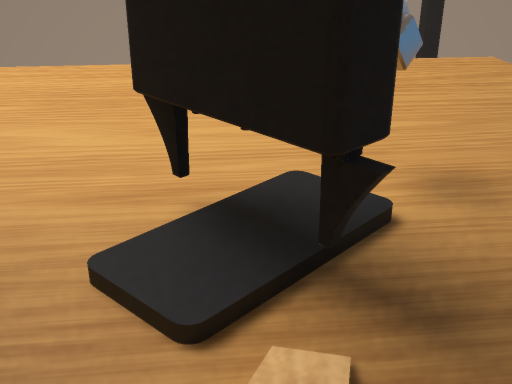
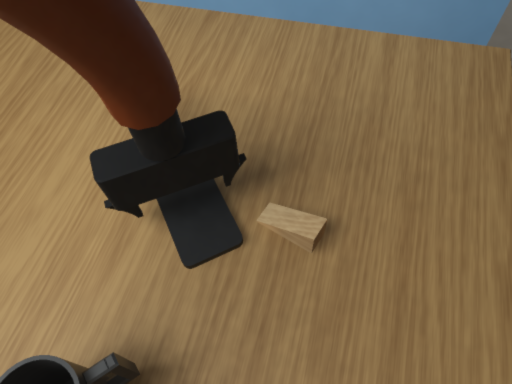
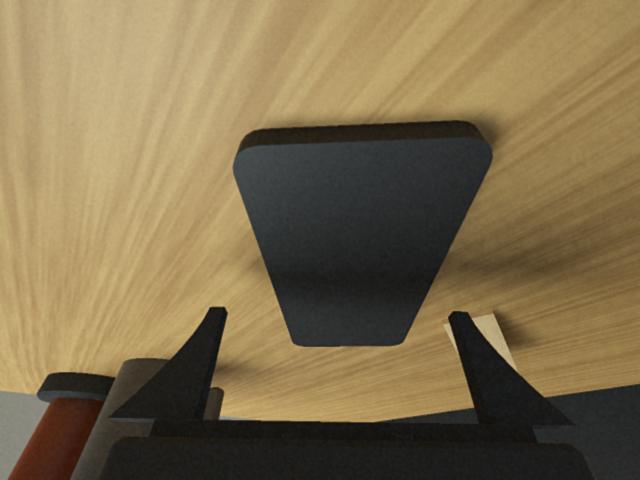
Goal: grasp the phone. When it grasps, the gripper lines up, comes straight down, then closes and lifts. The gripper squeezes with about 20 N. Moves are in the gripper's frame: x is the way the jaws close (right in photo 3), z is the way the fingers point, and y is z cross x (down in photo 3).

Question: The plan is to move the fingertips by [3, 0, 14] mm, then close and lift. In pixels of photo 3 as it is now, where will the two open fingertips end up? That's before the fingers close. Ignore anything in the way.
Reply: [239, 282] and [448, 287]

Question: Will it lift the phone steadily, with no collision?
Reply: Yes

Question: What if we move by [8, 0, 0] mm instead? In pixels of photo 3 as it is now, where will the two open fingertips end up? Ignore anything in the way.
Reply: [243, 310] and [467, 314]

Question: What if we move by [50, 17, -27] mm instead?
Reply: [335, 387] and [566, 391]
